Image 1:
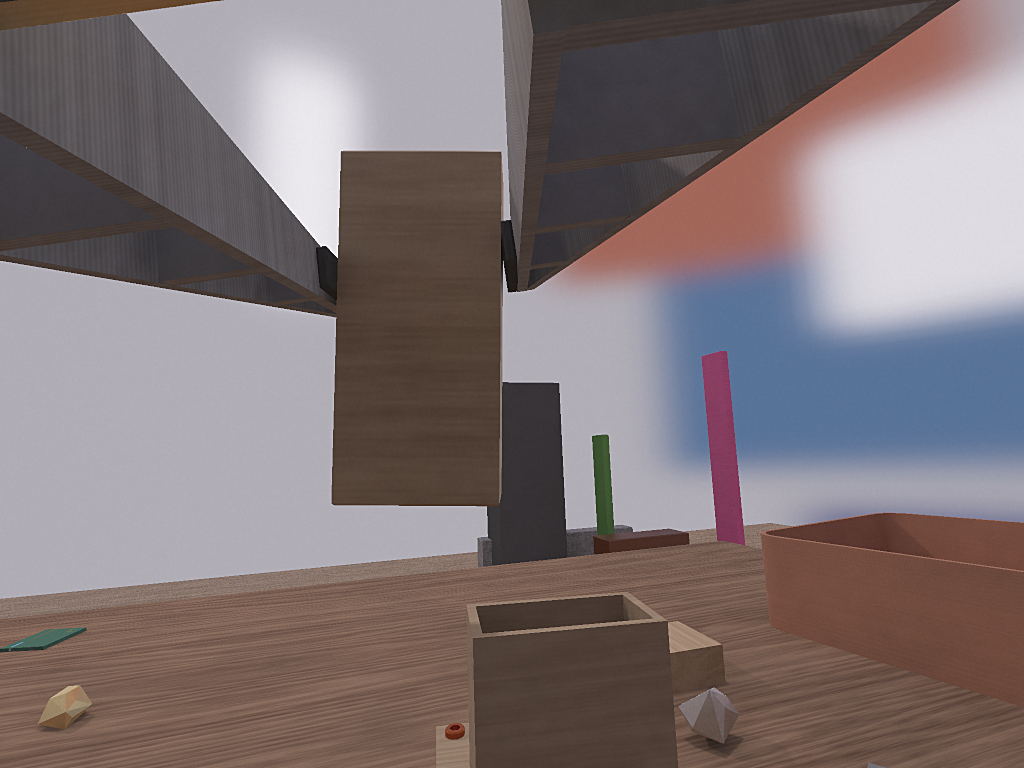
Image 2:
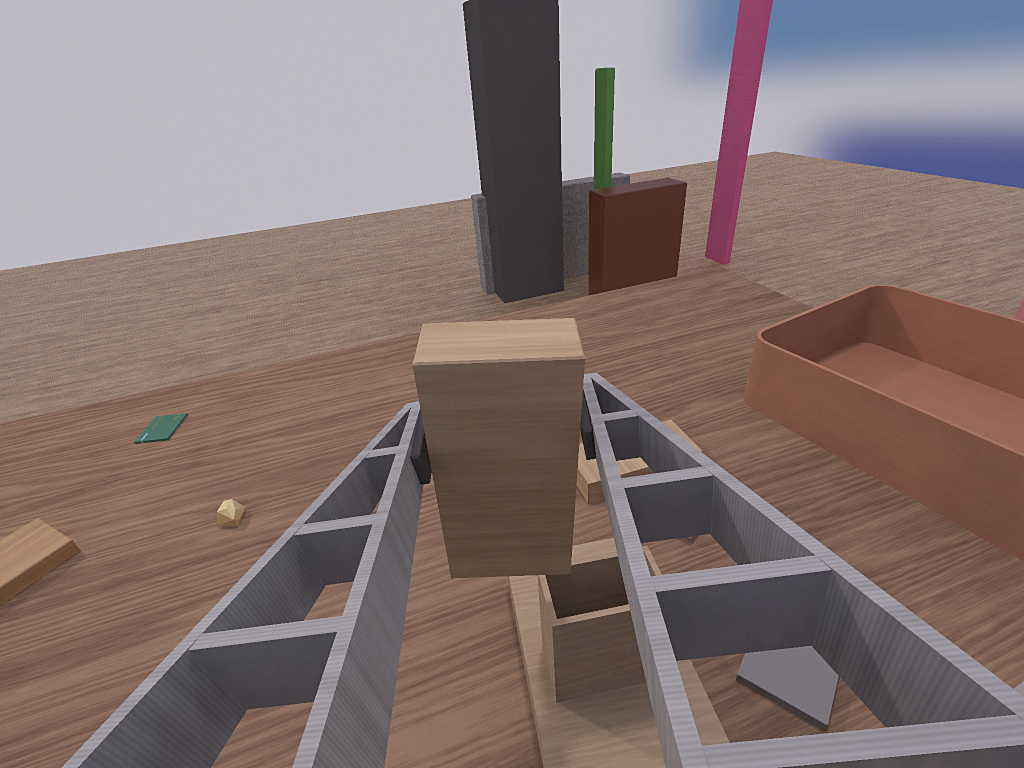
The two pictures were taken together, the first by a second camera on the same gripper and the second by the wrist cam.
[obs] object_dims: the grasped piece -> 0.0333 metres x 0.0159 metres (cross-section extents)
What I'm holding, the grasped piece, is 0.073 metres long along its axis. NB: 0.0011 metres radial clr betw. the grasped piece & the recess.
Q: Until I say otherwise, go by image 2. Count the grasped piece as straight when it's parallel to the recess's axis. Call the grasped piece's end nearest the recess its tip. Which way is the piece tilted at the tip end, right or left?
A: Left
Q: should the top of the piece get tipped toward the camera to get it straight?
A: no
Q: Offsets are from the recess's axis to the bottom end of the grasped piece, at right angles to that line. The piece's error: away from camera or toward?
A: Toward the camera.
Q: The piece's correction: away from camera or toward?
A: Away from the camera.
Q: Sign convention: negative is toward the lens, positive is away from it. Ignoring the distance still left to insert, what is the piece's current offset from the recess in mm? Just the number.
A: -8.1
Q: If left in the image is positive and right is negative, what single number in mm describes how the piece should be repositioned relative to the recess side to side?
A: -28.2 mm
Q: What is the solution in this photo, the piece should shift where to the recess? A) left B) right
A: B
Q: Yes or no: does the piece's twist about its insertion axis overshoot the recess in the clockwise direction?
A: Yes
